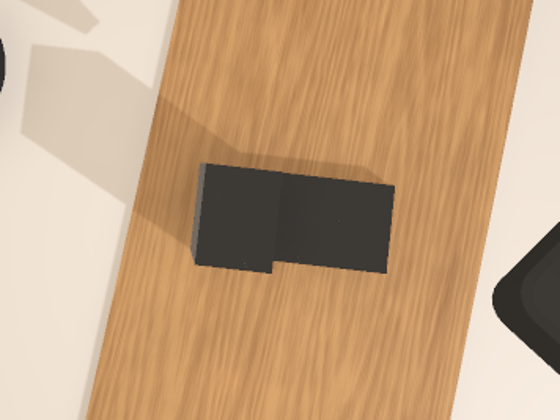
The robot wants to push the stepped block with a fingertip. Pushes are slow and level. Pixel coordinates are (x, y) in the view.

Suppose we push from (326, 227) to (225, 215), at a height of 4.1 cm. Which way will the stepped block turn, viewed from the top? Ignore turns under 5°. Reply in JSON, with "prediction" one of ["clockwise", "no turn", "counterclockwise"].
{"prediction": "no turn"}
